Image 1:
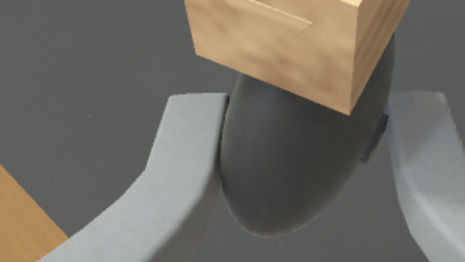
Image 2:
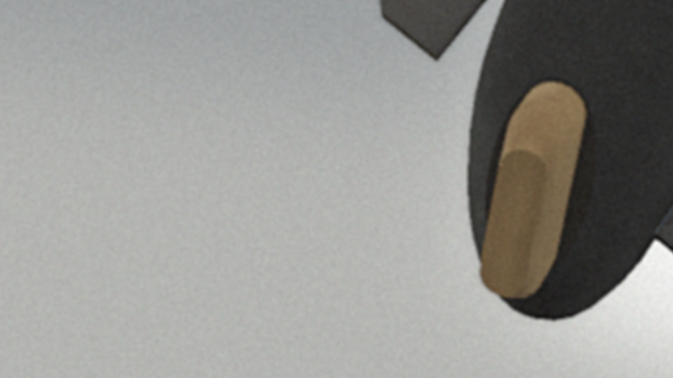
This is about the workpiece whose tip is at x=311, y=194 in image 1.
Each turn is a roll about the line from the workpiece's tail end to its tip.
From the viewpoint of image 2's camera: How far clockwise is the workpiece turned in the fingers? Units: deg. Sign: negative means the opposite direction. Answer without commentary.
-26
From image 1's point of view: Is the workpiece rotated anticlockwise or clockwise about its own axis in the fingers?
Clockwise
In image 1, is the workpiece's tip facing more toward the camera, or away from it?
Away
